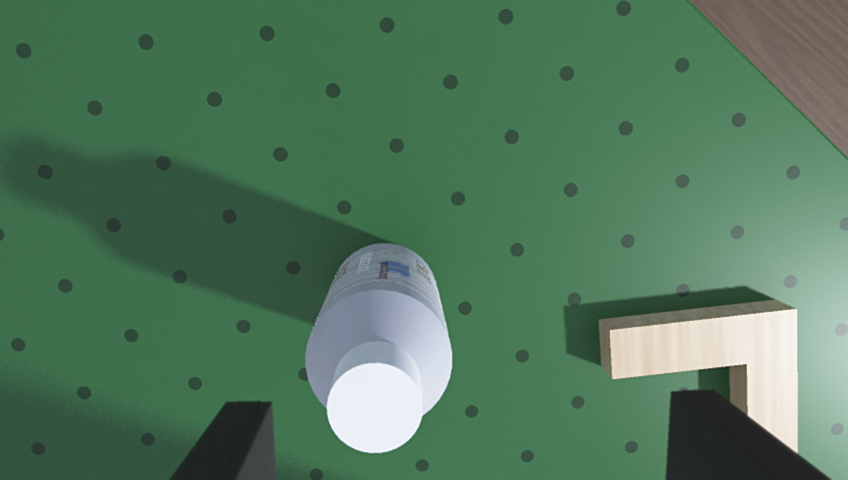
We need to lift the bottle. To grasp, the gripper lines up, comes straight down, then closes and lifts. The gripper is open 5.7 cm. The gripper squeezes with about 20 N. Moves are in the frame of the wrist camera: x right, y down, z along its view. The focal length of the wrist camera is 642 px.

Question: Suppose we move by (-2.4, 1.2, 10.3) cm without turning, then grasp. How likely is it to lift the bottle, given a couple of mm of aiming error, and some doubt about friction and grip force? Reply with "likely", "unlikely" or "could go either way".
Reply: likely

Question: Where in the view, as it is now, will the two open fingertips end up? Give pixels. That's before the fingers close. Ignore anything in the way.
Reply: (276, 387) and (463, 382)

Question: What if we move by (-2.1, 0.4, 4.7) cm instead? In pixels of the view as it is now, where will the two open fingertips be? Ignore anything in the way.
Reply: (226, 410) and (488, 404)

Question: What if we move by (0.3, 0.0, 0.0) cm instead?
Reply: (294, 465) and (684, 454)

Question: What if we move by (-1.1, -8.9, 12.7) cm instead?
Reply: (330, 73) and (496, 72)

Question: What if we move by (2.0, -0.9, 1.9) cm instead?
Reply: (413, 377) and (736, 369)

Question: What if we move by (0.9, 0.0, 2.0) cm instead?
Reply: (354, 425) and (675, 417)
